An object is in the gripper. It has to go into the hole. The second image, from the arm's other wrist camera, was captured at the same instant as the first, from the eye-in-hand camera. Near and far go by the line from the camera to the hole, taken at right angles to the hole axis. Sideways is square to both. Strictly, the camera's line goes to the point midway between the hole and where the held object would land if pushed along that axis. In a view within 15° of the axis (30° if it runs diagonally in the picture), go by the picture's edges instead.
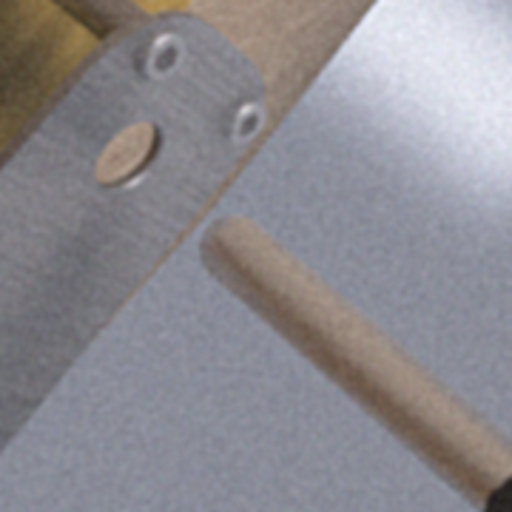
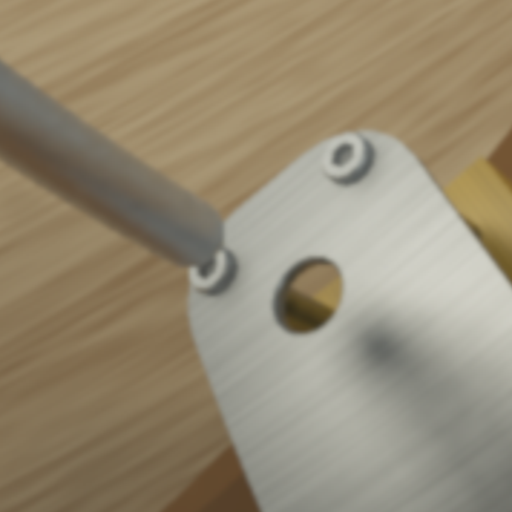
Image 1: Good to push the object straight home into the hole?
Yes. It's lined up and straight, so slide it straight in.
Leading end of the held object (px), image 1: (211, 229)
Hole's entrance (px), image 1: (130, 156)
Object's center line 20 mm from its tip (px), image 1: (357, 354)
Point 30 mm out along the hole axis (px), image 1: (333, 331)
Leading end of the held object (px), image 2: (212, 246)
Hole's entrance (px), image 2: (307, 295)
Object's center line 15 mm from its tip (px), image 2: (81, 166)
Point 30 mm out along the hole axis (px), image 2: (65, 152)
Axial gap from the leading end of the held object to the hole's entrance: 13.3 mm
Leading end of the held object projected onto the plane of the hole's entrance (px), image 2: (306, 297)
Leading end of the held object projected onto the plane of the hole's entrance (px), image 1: (128, 157)
